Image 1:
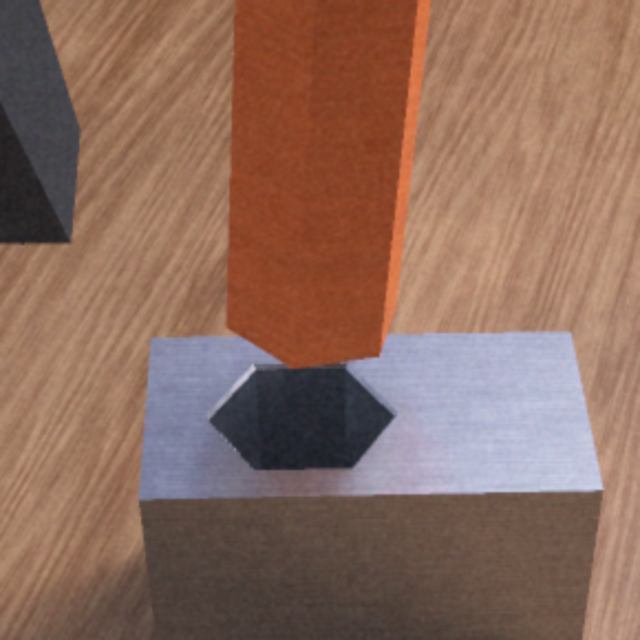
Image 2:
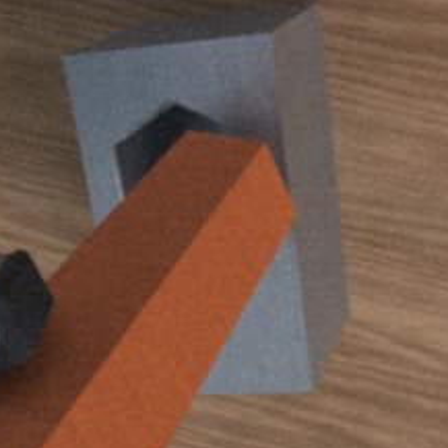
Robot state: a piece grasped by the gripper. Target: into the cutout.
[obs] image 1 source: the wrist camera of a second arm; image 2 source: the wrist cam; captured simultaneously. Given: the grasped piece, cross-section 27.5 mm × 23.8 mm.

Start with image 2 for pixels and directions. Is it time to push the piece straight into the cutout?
No. Swing the piece's tail end 4.4° toward the top of the picture, pivoting on its tip. Twist it 16.5° clockwise, as seen from its tail end. Shift the piece 10.9 mm to the left and 0.5 mm toward the top of the picture. Then push it straight in.
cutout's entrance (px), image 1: [301, 414]
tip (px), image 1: [312, 316]
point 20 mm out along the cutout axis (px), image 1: [298, 306]
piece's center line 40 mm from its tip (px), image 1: [329, 74]
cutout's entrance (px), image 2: [181, 179]
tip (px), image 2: [221, 201]
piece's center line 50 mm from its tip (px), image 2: [131, 325]
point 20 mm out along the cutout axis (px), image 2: [146, 209]
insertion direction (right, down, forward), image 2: [0.25, -0.46, 0.85]
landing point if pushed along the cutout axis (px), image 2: [237, 185]
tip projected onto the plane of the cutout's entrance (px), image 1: [313, 372]
